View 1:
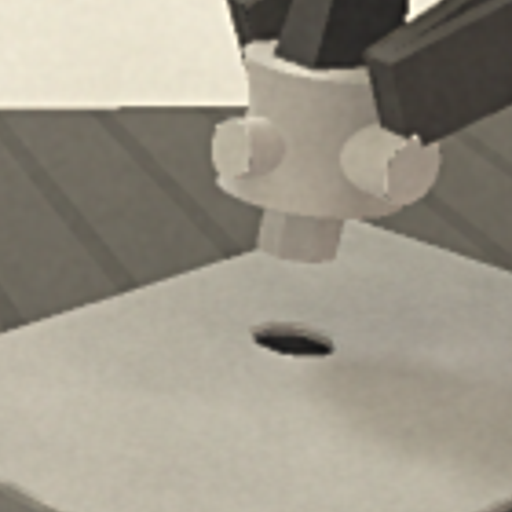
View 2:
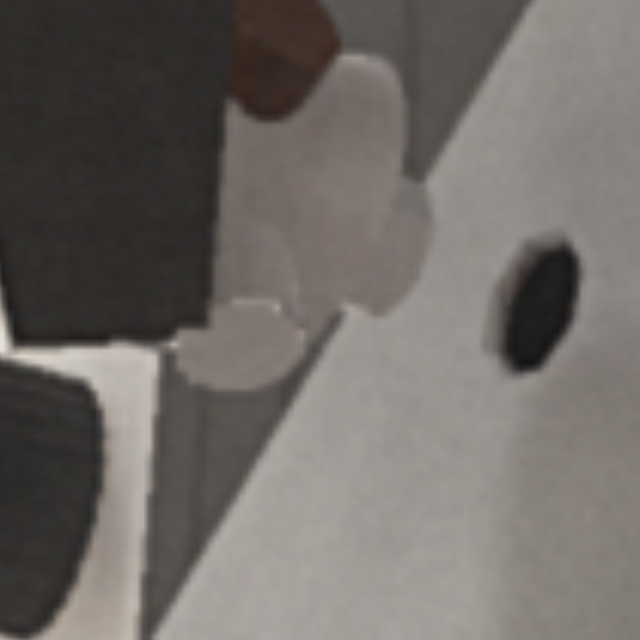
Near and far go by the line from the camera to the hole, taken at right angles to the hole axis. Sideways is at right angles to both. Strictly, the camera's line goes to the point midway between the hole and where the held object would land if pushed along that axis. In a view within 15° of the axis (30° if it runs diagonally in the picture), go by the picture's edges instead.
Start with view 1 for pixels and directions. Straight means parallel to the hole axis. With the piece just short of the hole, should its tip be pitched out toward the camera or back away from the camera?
Back away from the camera
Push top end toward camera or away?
toward
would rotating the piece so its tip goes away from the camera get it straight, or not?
yes
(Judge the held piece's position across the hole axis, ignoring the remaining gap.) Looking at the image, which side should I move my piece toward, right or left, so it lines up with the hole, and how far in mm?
Right, 1.8 mm
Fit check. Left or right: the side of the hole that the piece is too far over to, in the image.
Left
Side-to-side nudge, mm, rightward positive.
1.8 mm
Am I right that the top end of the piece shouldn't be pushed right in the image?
Yes
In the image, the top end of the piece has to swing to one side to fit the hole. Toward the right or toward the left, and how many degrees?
Toward the left, 2°
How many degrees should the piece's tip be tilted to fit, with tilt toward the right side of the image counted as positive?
2°
